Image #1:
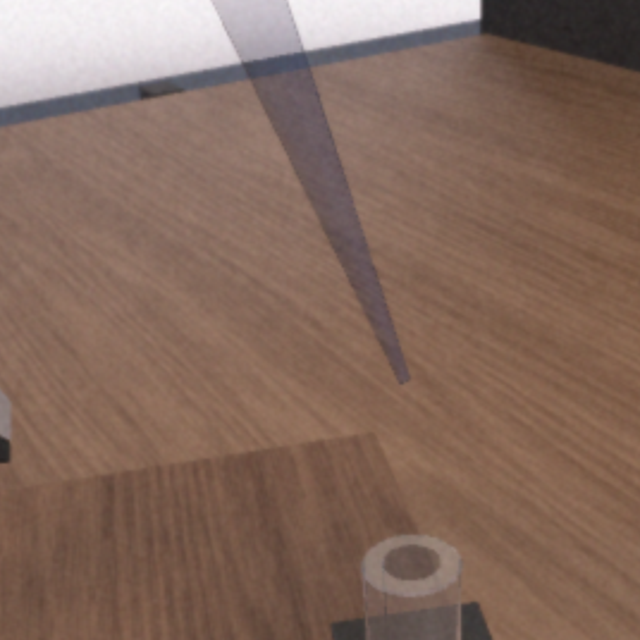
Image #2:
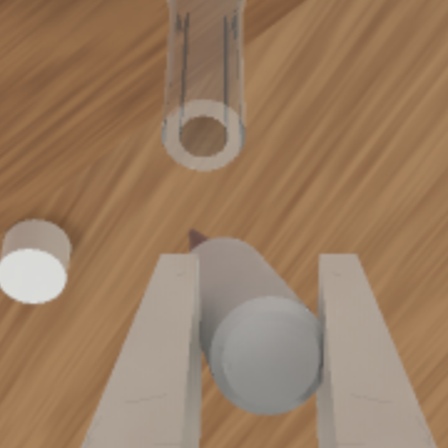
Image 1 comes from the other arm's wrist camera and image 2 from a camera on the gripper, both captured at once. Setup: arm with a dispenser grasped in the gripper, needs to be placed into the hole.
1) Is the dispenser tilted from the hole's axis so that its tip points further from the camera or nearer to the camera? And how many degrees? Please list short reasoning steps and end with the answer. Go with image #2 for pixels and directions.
If it were straight, the dispenser would be seen about 37° from end-on
It's seen about 9° from end-on
Its tail end leans 37 - 9 = 28° nearer to the camera, so its tip points further from the camera
Final answer: further, 28°

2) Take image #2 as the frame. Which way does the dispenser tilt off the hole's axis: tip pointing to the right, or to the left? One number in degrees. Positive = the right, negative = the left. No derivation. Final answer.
-5

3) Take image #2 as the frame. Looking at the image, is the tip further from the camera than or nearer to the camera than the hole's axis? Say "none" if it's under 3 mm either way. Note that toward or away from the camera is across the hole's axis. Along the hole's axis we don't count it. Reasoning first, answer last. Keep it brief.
Image #2: tip at (193, 234), hole at (203, 136)
Image #1: tip at (405, 381), hole at (411, 562)
Let g be the gap along the axis, d the offset away from image #2's camera, and s the offset to the right in image #2
s ≈ -1.2 mm
In image #2 it looks 13.9 mm out along the axis: 0.53 g + 0.85 d = 13.9
In image #1 it looks 19.6 mm out along the axis: 0.8 g - 0.3 d + 0.52 s = 19.6
Solving: g = 25.5 mm, d = 0.5 mm
Final answer: none
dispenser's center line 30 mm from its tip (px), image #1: (281, 76)
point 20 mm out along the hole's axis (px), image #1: (407, 420)
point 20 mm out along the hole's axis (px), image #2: (201, 209)
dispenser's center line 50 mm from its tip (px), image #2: (234, 299)
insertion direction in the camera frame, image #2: [-0.02, -0.56, 0.83]
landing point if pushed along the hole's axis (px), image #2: (195, 139)
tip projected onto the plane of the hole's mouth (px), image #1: (410, 568)
